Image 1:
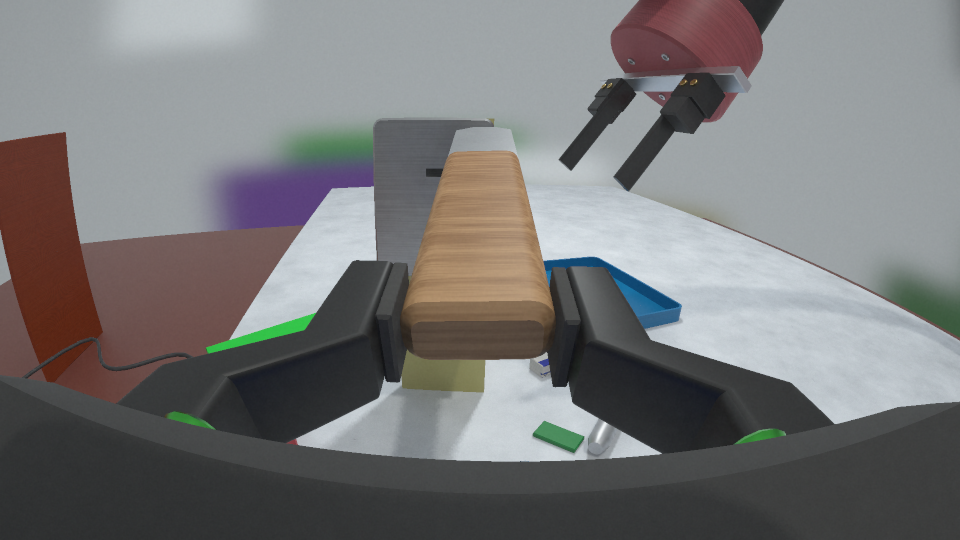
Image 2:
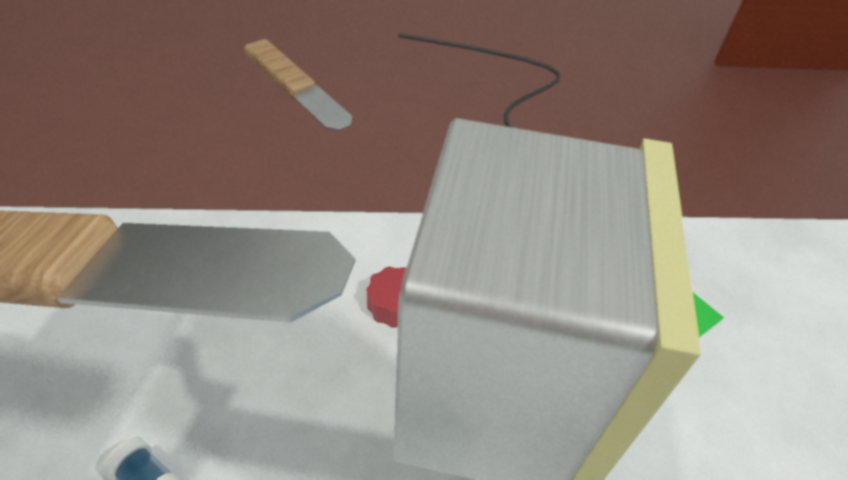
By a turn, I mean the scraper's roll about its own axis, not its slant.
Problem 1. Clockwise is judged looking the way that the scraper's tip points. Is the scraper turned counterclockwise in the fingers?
Yes
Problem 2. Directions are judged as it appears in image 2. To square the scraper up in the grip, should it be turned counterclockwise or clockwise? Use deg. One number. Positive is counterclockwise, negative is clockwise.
3
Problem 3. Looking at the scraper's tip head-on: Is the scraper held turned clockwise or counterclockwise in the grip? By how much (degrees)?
3 degrees clockwise
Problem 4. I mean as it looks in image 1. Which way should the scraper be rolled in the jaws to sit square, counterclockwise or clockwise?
Clockwise
